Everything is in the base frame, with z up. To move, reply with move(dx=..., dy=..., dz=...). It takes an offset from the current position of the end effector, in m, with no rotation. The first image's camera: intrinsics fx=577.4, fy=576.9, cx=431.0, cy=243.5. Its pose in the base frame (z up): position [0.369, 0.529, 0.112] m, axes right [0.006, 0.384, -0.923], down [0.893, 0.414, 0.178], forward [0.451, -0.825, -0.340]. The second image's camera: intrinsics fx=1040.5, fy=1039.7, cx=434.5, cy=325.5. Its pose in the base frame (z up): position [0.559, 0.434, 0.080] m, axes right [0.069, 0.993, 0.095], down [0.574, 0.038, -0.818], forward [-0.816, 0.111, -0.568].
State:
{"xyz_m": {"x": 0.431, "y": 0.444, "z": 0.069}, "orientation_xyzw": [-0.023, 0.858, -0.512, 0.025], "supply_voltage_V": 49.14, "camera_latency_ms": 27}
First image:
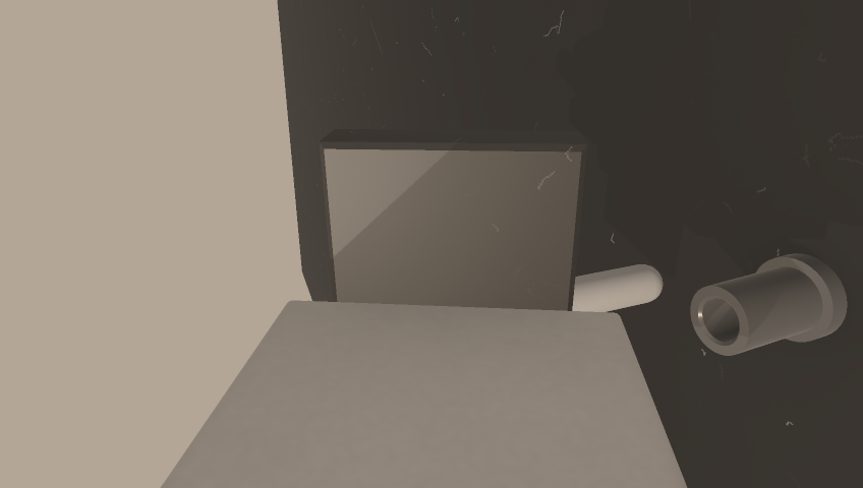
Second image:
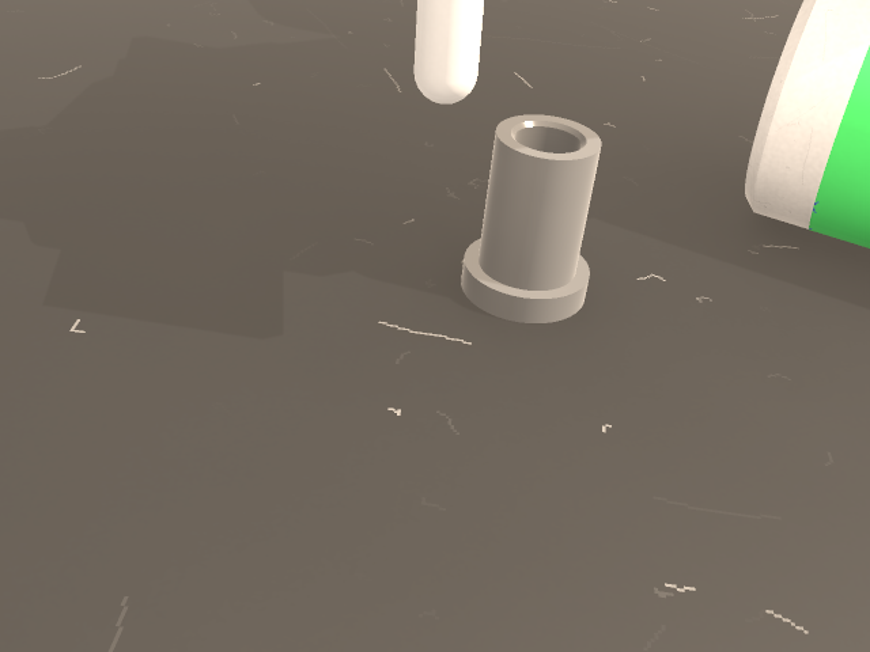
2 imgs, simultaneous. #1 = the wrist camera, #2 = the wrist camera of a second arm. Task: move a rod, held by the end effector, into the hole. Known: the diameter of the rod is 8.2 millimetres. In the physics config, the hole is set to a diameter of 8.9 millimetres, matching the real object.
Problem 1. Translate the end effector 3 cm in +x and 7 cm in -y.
move(dx=0.030, dy=-0.070, dz=0.000)
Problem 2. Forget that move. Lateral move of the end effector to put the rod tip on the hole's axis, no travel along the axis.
move(dx=0.002, dy=0.014, dz=0.000)
